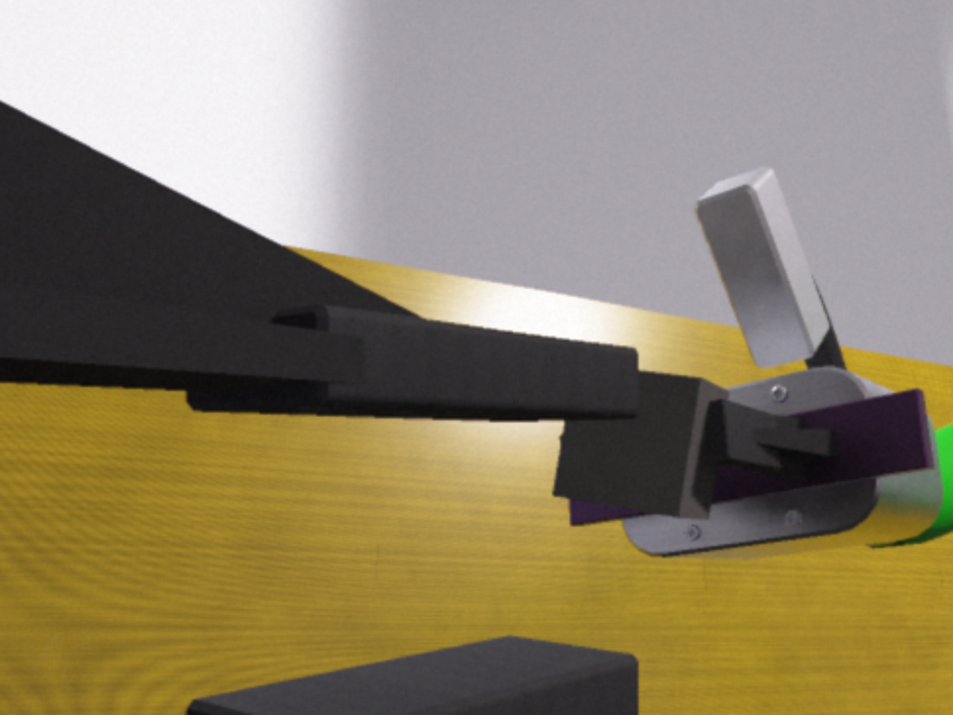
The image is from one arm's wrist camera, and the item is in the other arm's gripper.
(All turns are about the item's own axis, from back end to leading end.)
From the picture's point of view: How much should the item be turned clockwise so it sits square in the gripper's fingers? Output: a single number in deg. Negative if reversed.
-17
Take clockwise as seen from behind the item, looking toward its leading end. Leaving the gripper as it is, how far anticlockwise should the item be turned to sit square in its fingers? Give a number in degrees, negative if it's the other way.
-17
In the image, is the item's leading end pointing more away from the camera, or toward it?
Toward
